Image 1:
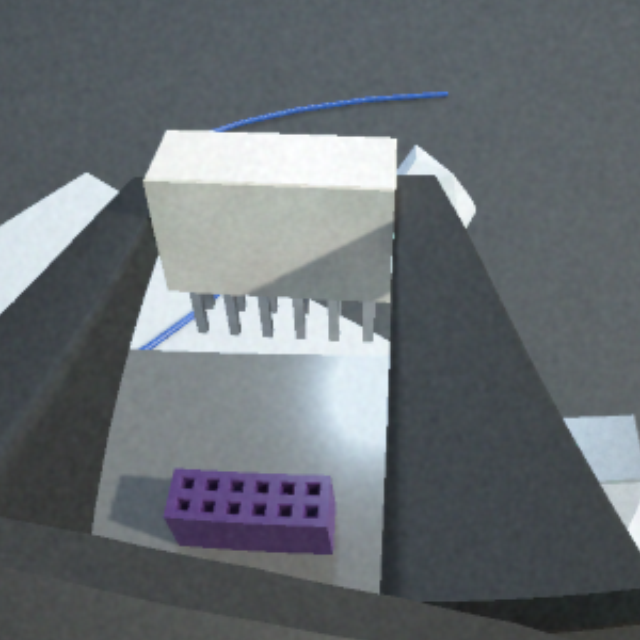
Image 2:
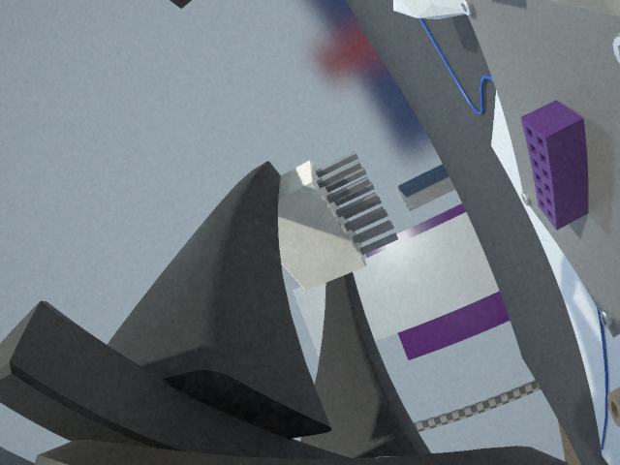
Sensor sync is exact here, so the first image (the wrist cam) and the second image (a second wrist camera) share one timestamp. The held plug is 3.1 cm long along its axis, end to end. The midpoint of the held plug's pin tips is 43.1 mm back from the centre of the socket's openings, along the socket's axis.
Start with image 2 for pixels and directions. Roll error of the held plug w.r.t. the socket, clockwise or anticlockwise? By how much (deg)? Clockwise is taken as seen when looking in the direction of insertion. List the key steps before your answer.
Across its leading end, its midline runs from x=357, y=156 to x=395, y=232
Matched to the socket, that would run from x=357, y=156 to x=395, y=232
So it's rolled about 0°
Answer: 0°
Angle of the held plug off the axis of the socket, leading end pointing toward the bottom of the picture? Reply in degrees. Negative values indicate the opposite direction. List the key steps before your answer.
Leading end at x=378, y=197
20 mm back along its center line: x=311, y=228
If it were straight, that would be at x=313, y=229
The difference has a component of 1.3 px toward the top of the picture
At about 3.63 px/mm, that's 1.3 / 3.63 = 0.4 mm
Its tail end leans asin(0.4 / 20) = 1° that way, so its leading end points toward the bottom of the picture
Answer: +1
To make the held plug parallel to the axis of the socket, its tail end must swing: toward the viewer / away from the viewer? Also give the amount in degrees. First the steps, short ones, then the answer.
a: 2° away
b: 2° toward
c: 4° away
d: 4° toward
If it were straight, the held plug would be seen about 97° from end-on
It's seen about 93° from end-on
Its tail end leans 97 - 93 = 4° toward the viewer, so its leading end points away from the viewer
Answer: c
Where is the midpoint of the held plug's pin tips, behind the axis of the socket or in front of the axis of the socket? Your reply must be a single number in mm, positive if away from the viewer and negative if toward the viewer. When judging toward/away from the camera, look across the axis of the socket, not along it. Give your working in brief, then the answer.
Image 2: leading end at x=378, y=197, socket at x=541, y=177
Image 1: leading end at x=286, y=322, socket at x=246, y=497
Let g be the gap along the axis, d the offset away from image 2's camera, and s the offset downward in image 2
s ≈ -13.9 mm
In image 2 it looks 39.2 mm out along the axis: 0.94 g + 0.33 d + 0.03 s = 39.2
In image 1 it looks 23.7 mm out along the axis: 0.54 g + 0.81 d - 0.23 s = 23.7
Solving: g = 43.4 mm, d = -3.6 mm
Answer: -3.6
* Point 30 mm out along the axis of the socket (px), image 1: x=215, y=403
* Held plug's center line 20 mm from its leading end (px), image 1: x=277, y=224
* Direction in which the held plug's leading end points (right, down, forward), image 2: [0.87, -0.40, -0.28]
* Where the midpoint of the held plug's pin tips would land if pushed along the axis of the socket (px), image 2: x=522, y=126
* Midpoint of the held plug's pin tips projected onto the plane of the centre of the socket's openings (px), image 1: x=315, y=473
